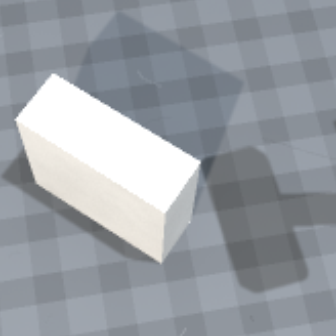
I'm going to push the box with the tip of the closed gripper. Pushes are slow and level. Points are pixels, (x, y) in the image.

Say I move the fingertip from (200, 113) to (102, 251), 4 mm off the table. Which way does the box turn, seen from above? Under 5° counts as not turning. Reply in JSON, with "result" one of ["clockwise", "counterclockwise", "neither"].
{"result": "clockwise"}
